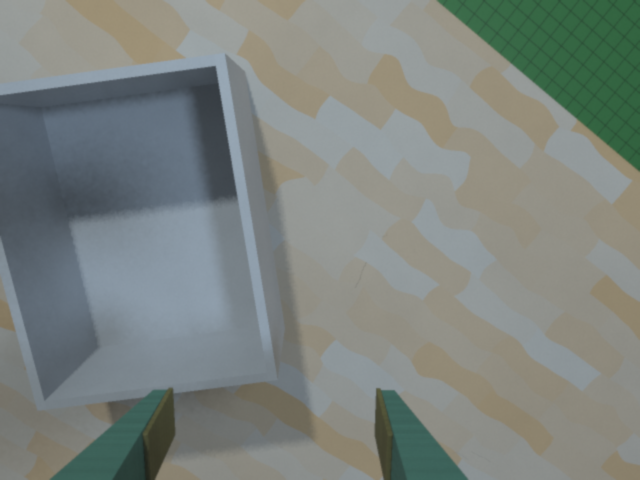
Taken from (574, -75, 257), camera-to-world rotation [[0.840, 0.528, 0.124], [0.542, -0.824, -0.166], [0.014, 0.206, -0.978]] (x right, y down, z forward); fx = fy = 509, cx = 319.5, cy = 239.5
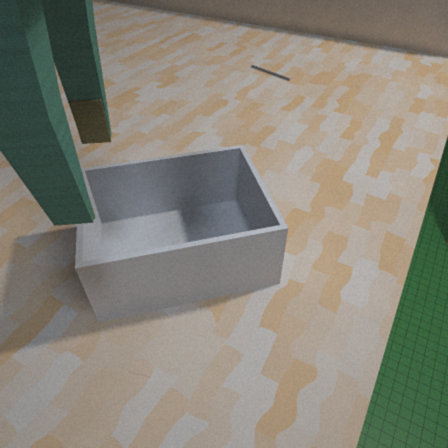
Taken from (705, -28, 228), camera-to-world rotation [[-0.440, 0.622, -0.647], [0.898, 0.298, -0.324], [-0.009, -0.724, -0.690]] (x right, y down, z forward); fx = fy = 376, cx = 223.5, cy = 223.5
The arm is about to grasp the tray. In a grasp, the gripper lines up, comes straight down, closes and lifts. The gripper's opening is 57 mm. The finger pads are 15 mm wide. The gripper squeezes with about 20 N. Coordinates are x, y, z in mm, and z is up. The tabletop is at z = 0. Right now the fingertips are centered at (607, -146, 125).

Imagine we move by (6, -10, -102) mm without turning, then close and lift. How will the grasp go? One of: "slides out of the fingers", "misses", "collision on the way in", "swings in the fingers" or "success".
success

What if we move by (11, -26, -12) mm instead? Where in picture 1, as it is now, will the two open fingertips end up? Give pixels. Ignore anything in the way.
(174, 471) and (354, 471)

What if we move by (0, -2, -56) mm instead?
(209, 339) and (354, 340)

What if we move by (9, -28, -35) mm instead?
(184, 430) and (341, 430)
